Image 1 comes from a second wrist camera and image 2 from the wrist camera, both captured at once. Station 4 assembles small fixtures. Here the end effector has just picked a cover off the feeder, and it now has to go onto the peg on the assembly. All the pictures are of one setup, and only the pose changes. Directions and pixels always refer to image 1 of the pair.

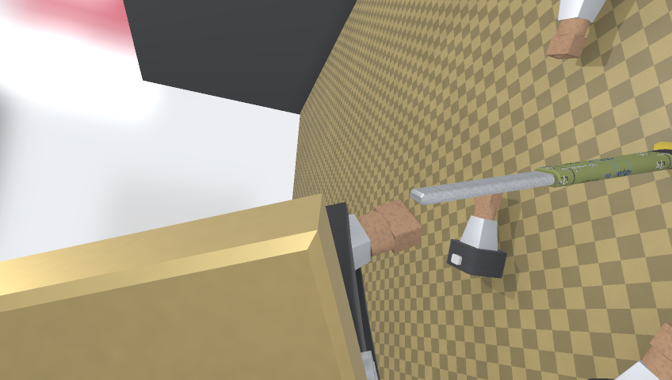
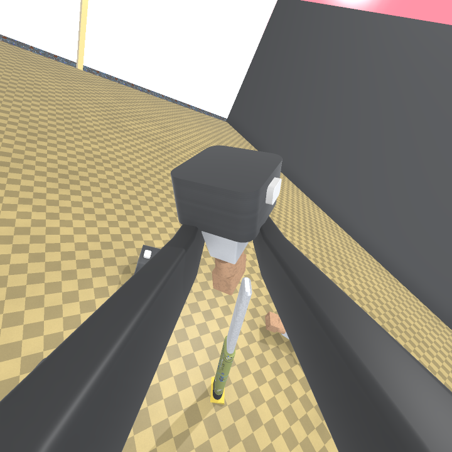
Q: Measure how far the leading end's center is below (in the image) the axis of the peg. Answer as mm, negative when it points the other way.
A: 9.4
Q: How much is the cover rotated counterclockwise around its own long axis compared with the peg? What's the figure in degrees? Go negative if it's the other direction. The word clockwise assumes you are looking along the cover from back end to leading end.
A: -26

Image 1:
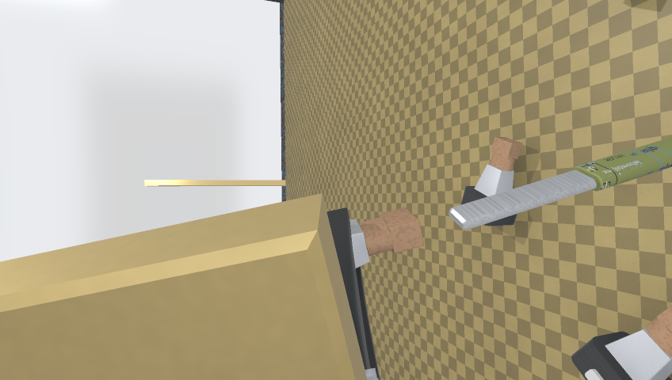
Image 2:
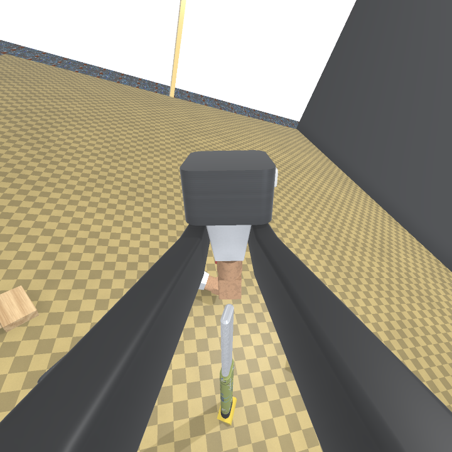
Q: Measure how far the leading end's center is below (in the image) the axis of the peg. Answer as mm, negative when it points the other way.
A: -2.9
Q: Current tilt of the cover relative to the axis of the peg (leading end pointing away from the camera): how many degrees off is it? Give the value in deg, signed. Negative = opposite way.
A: -7
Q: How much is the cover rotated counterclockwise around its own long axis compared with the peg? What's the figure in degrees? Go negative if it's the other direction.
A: 16
